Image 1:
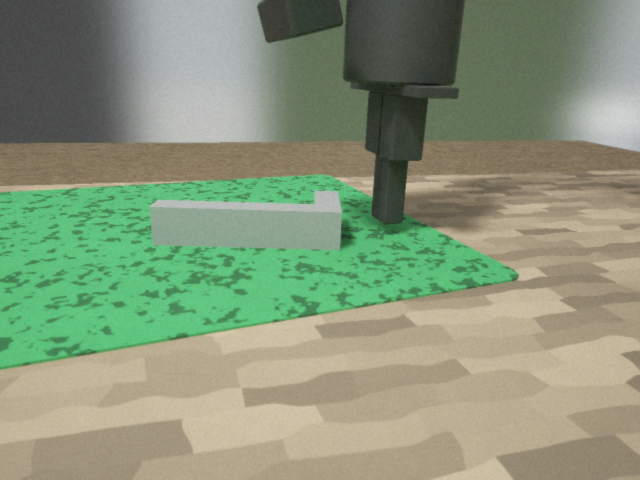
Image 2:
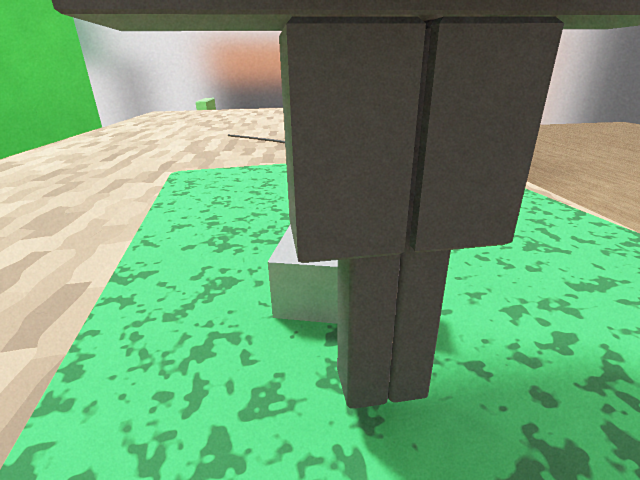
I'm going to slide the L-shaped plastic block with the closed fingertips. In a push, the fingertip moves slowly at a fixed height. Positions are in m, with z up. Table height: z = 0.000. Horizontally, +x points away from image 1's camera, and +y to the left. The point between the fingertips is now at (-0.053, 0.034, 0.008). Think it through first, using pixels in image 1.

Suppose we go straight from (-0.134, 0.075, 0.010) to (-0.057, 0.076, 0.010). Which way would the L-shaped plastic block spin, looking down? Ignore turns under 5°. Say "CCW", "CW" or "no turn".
Center of mass: (267, 222)
Path: (330, 258) to (326, 217)
Looking along the push, its line passes 0.039 m right of the center of mass.
Pushing on the right turns it counterclockwise.
Answer: CCW
